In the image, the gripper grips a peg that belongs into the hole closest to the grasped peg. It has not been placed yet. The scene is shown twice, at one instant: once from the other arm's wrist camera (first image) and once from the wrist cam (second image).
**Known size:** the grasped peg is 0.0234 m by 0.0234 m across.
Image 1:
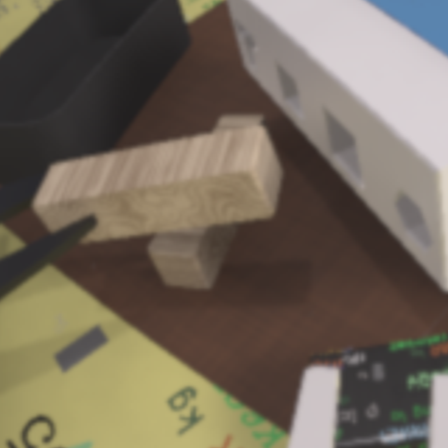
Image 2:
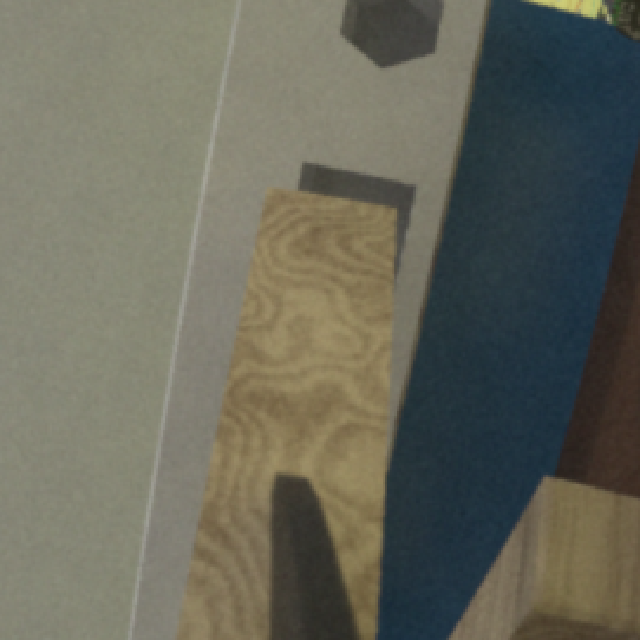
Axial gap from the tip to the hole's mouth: 28.5 mm

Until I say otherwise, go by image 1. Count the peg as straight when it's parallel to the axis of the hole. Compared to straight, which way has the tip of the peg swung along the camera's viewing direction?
Toward the camera

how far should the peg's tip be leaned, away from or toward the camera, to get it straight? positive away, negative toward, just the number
+30°
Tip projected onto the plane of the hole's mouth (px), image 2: (333, 236)

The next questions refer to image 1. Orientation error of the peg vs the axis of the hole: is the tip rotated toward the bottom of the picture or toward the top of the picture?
Down

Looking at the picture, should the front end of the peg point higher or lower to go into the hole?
higher
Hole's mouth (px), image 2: (348, 229)
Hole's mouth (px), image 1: (342, 147)
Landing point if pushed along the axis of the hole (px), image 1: (338, 137)
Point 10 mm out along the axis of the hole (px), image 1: (319, 158)
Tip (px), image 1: (269, 170)

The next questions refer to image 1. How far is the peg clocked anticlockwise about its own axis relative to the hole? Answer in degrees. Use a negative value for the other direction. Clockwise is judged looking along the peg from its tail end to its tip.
0
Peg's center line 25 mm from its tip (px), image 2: (311, 331)
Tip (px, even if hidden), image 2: (322, 243)
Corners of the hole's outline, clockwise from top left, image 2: (302, 161), (418, 185), (393, 297), (280, 273)
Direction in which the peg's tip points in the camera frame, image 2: [0.12, -0.80, 0.59]
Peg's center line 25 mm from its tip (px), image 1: (206, 180)

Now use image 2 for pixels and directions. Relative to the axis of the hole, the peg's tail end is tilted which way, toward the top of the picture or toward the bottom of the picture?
Down

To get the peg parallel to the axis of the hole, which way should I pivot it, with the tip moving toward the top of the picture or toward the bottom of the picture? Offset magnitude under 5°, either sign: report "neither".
Down
